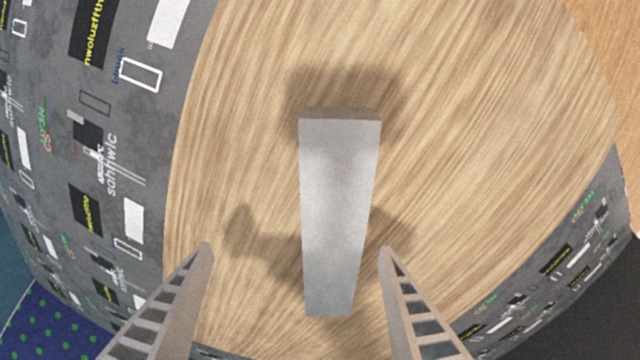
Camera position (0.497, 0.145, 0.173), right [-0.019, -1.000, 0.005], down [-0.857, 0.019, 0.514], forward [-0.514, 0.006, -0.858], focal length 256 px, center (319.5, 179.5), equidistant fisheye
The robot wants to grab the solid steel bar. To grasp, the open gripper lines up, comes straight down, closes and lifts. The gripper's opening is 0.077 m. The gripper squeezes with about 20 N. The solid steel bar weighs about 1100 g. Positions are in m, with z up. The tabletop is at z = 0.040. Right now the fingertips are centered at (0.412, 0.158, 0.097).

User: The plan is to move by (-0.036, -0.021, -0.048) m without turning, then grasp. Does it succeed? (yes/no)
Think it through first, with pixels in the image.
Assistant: Open fingertips: (277, 237) and (389, 237)
Their height above the table: 0.008 m
Way in: clear.
The fingers overlap it by 0.015 m from their tips.
Width at the pads: 0.038 m
Once gripped, the pads press on it head-on.
Weight: about 1100 g
Center of mass: (331, 239), 0.002 m horizontally from the middle of where it's gripped
The pads can hold that.
Answer: yes
